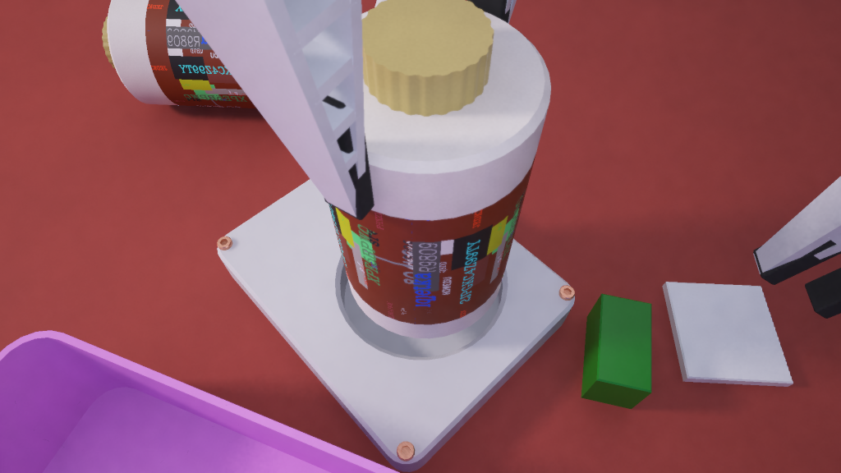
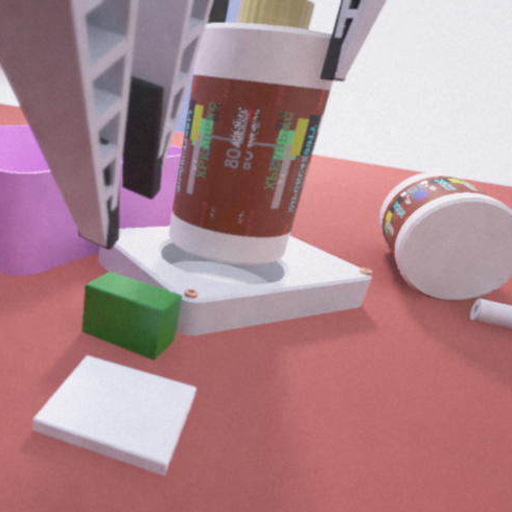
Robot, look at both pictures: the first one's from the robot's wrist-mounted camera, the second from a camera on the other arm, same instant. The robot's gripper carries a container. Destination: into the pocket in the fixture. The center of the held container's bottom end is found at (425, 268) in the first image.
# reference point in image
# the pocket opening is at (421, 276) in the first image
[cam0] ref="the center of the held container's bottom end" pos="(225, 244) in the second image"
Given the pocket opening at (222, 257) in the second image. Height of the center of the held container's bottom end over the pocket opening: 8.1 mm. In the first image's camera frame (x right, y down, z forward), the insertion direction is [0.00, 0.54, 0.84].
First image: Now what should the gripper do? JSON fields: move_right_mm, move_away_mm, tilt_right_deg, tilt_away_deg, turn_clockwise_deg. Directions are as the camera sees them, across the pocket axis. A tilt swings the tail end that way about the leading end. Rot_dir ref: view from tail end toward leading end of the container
{"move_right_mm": -1.6, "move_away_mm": 0.1, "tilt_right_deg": 0, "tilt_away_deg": 0, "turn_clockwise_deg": 0}
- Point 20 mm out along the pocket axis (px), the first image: (421, 253)
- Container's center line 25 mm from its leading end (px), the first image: (425, 235)
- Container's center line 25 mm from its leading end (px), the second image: (234, 200)
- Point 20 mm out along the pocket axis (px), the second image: (229, 223)
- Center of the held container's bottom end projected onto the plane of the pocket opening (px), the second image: (222, 258)
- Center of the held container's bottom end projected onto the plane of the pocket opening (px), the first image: (425, 277)

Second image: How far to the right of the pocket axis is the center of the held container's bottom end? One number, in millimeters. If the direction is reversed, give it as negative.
-0.1
